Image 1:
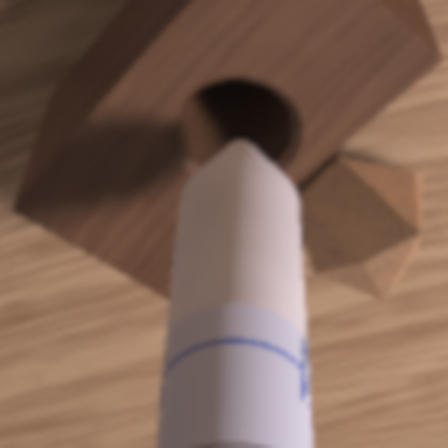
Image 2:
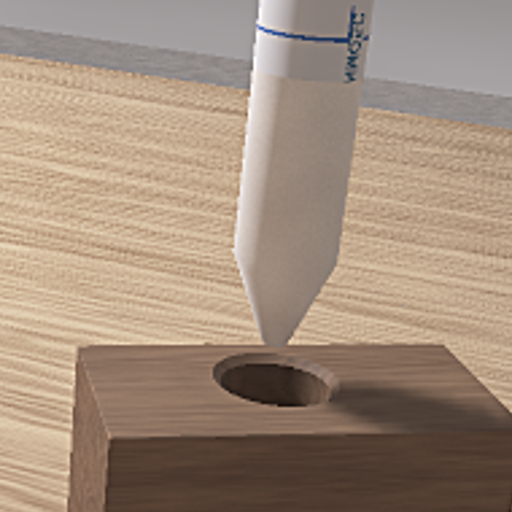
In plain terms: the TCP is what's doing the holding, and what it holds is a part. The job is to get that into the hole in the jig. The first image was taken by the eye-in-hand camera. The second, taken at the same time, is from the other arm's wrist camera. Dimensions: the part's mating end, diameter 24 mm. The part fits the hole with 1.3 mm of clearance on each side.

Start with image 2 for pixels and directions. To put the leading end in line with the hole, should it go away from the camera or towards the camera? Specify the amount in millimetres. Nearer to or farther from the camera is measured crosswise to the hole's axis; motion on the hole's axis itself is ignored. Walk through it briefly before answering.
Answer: Image 2: leading end at [274, 342], hole at [276, 378]
Image 1: leading end at [240, 151], hole at [234, 133]
Let g be the gap along the axis, d the offset away from image 2's camera, and s the offset to the right in image 2
s ≈ -1.4 mm
In image 2 it looks 8.5 mm out along the axis: 0.91 g + 0.41 d = 8.5
In image 1 it looks 1.3 mm across the axis (right is positive): 0.54 d - 0.84 s = 1.3
Solving: g = 9.2 mm, d = 0.2 mm
=> towards, 0.2 mm

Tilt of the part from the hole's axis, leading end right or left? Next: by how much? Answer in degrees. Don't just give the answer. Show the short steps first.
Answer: Leading end at [274, 342]
50 mm back along its center line: [300, 134]
If it were straight, that would be at [300, 134]
The difference has a component of 0.0 px right
At about 4.55 px/mm, that's 0.0 / 4.55 = 0.0 mm
Its tail end leans asin(0.0 / 50) = 0° that way
=> 0 deg
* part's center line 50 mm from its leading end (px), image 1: [237, 300]
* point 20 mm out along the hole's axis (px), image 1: [233, 180]
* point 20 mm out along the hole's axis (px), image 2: [286, 300]
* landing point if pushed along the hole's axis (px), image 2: [270, 377]
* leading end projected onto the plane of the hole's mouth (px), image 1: [240, 131]
